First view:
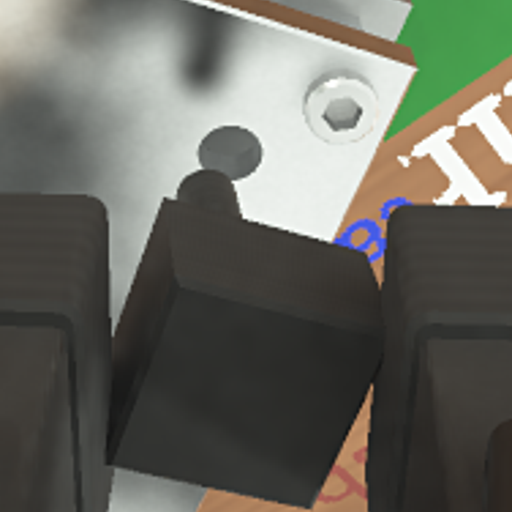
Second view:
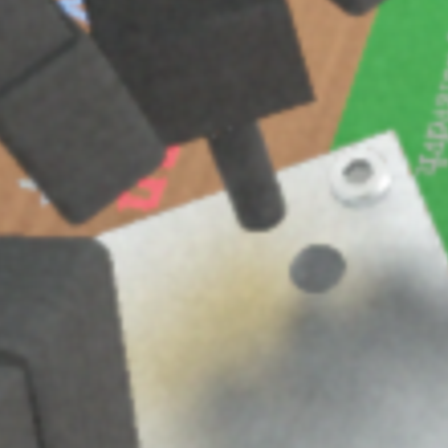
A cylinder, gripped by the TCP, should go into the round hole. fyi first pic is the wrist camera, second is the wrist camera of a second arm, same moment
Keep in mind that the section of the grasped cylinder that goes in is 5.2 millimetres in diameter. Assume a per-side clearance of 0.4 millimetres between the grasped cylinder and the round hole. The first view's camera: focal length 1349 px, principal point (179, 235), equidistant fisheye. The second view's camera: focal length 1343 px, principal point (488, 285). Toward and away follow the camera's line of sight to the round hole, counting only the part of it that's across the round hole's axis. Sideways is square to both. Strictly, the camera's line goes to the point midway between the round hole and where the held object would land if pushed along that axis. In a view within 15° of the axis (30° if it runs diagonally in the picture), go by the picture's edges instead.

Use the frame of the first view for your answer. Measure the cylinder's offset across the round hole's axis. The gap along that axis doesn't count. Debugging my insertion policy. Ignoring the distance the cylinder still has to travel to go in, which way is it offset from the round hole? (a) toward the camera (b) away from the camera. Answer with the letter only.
a
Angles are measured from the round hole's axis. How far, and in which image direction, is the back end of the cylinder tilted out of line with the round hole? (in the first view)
4.7° to the right
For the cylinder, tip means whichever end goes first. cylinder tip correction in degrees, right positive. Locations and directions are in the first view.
4.7
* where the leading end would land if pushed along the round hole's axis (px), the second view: (285, 267)
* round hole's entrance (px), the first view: (230, 153)
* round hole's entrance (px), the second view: (317, 268)
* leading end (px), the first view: (206, 196)
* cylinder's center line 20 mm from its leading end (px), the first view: (231, 319)
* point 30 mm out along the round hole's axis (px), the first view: (241, 362)
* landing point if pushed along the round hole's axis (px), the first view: (204, 131)
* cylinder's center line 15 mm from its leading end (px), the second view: (222, 106)
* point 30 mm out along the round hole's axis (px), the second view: (249, 98)
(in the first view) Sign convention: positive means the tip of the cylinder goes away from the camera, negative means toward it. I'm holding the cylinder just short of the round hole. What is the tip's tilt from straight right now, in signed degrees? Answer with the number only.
6.5
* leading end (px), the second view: (261, 212)
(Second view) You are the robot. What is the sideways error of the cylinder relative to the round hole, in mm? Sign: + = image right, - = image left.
-3.0 mm
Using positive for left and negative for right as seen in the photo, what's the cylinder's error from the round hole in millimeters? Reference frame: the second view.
+3.0 mm
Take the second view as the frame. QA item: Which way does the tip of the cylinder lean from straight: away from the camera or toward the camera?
The tip leans 7.7° toward the camera.
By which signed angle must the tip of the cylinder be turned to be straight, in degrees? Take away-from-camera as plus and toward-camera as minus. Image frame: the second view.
+7.7°
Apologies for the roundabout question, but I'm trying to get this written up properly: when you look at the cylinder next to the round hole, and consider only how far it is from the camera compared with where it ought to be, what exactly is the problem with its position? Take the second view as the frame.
It's too far from the camera
